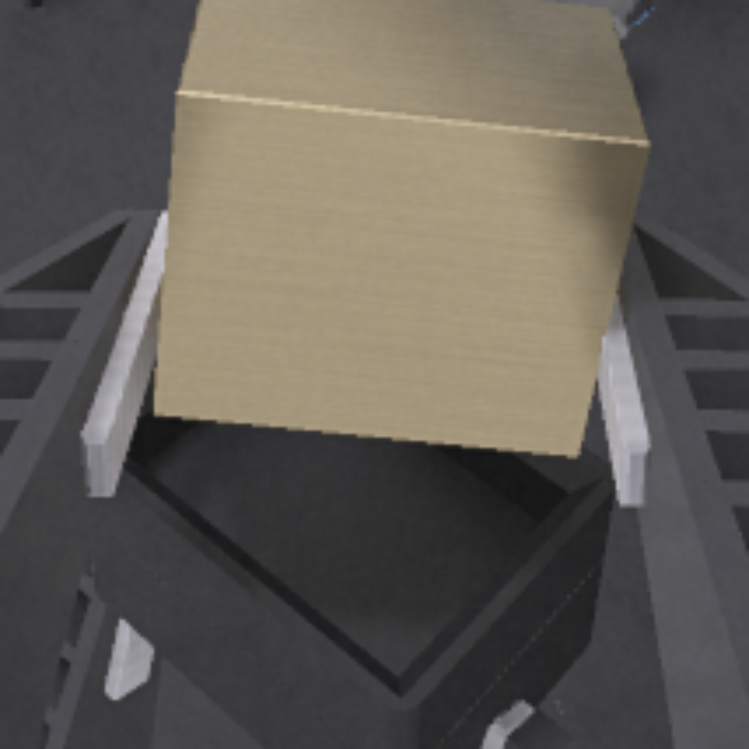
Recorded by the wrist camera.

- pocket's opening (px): [336, 452]
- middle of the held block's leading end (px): [367, 349]
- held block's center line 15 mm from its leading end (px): [391, 187]
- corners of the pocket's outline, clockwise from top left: [109, 427], [288, 284], [571, 478], [398, 663]
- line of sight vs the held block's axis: 52.3°
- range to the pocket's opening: 13.6 cm
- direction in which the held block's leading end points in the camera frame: [-0.12, 0.89, 0.45]
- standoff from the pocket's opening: 13.5 mm
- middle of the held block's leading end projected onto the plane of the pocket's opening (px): [367, 457]
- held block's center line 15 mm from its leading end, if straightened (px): [367, 212]

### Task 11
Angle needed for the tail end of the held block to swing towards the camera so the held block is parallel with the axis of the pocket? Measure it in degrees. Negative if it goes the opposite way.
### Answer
11.4

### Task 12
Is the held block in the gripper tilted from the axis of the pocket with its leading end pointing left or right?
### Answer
left

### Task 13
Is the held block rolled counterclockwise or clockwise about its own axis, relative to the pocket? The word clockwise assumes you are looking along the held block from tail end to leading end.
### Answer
counterclockwise

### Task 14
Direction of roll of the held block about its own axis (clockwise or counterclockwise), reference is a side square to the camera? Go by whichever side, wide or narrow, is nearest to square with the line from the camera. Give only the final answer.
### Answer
counterclockwise

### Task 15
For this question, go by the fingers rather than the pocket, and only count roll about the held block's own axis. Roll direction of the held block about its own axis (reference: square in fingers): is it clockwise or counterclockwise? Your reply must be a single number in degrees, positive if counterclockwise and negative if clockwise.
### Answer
1.7
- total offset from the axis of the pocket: 2.6 mm
